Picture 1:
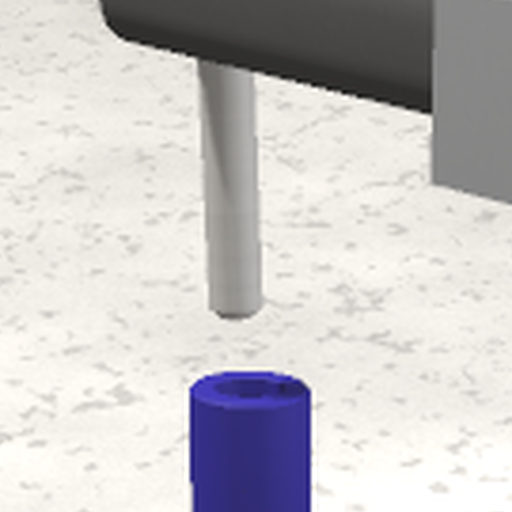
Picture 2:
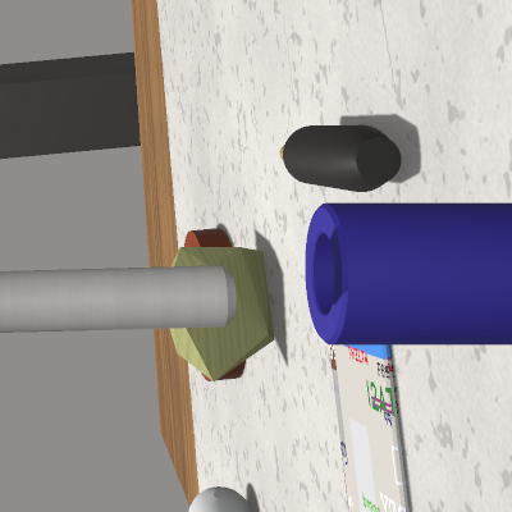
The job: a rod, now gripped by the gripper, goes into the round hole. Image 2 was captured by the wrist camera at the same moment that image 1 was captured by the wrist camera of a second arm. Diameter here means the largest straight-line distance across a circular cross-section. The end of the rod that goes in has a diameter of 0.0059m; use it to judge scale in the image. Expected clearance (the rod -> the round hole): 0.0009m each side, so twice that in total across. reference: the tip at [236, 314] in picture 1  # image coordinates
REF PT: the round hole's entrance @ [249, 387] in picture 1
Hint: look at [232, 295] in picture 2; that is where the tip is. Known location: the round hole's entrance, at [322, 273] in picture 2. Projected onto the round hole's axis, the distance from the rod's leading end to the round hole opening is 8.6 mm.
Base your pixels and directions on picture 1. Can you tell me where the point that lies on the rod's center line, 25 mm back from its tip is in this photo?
[226, 80]
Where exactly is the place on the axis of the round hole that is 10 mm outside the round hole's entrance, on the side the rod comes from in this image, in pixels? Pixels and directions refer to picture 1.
[249, 298]
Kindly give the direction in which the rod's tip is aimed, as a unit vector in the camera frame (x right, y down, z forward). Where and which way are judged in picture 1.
[0.00, 0.87, 0.49]
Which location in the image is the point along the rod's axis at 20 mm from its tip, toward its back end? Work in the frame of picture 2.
[26, 301]
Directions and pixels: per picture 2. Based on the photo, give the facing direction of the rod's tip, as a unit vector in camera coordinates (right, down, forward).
[1.00, -0.03, -0.02]
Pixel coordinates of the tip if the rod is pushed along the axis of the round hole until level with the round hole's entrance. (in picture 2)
[321, 295]
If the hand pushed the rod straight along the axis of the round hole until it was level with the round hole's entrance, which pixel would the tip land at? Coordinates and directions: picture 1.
[237, 391]
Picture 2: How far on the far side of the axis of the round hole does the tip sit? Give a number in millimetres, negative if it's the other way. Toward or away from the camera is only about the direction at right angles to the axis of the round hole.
0.8
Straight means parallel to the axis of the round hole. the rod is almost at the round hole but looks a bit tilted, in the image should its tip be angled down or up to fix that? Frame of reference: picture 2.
its tip should be angled down.
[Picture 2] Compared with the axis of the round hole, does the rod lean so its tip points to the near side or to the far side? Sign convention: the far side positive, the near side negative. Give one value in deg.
-1
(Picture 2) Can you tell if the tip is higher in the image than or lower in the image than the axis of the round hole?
Lower
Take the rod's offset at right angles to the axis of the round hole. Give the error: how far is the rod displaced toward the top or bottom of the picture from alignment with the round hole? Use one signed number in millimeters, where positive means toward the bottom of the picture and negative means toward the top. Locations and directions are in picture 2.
+2.1 mm
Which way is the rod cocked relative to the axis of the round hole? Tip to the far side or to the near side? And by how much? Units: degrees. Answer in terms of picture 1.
Far side, 1°
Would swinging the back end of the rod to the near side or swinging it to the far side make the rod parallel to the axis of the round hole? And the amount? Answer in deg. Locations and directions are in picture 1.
Far side, 1°
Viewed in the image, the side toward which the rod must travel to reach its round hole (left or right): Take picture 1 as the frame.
Right
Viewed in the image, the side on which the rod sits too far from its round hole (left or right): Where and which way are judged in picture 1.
Left
